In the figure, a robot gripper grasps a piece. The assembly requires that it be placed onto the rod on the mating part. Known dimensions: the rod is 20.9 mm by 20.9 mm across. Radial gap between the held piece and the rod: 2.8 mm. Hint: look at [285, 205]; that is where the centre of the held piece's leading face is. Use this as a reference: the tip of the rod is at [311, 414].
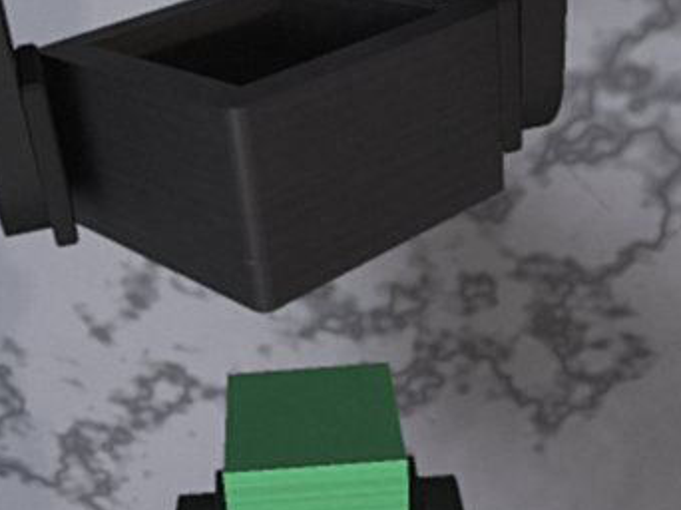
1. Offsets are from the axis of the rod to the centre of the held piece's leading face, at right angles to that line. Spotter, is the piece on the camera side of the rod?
No
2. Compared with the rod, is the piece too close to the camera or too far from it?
Too far
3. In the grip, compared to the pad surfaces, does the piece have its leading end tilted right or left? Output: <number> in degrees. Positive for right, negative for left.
0
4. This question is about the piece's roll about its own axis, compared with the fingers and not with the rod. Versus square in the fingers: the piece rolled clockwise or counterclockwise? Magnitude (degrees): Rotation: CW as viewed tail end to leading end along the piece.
counterclockwise, 27°
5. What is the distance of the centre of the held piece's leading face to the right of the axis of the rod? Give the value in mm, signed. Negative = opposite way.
-1
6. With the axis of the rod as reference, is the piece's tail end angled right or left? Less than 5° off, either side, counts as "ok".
ok
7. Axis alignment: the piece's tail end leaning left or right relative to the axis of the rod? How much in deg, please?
left, 3°
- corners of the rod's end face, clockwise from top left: [227, 373], [388, 361], [407, 460], [223, 473]
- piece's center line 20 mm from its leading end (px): [262, 32]
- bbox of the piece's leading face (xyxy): [69, 125, 511, 319]
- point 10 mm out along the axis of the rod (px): [306, 343]
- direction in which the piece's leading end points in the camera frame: [0.11, 0.88, 0.47]
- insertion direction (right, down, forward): [0.06, 0.88, 0.47]
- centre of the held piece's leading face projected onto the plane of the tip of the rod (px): [300, 401]
